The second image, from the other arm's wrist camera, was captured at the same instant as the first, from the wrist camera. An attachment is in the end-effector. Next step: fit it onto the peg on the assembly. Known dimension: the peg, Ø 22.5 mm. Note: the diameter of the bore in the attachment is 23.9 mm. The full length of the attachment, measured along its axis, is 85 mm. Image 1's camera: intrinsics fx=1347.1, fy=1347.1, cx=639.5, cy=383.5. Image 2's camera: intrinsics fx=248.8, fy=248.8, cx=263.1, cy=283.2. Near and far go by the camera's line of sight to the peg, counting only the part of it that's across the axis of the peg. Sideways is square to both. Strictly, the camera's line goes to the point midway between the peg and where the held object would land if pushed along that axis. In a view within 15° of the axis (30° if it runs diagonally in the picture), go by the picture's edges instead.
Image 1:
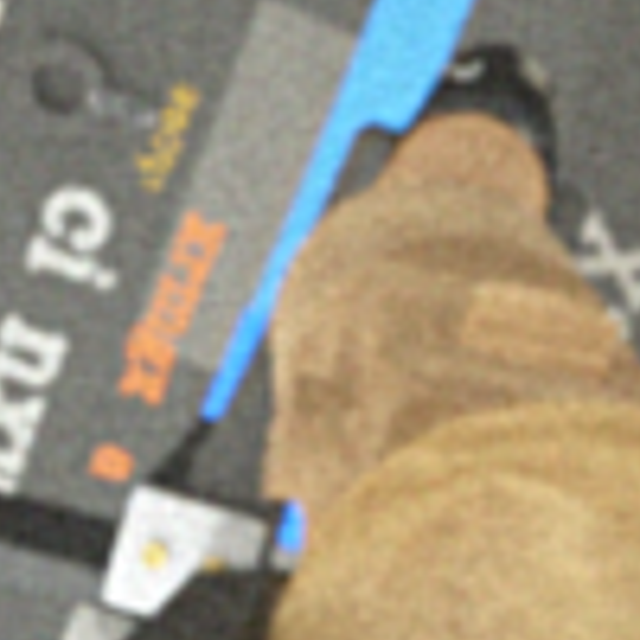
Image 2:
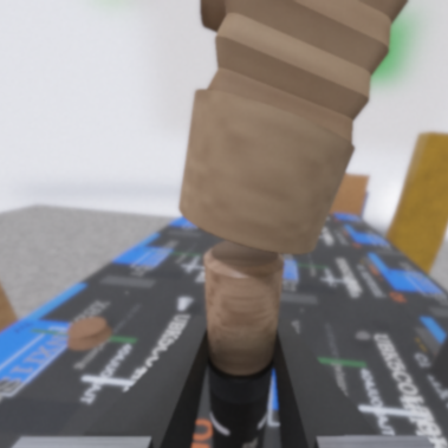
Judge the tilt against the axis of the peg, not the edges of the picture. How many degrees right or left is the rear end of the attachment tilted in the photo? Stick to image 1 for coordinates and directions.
13° right.
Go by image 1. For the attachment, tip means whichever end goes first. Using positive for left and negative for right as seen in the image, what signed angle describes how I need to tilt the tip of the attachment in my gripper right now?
-13°
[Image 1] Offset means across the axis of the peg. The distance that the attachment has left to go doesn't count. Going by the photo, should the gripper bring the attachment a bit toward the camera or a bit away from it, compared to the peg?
A bit toward the camera, 3 mm.
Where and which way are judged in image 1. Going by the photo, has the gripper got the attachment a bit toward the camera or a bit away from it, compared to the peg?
A bit away from the camera, 3 mm.
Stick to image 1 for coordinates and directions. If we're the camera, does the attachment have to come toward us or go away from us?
toward us
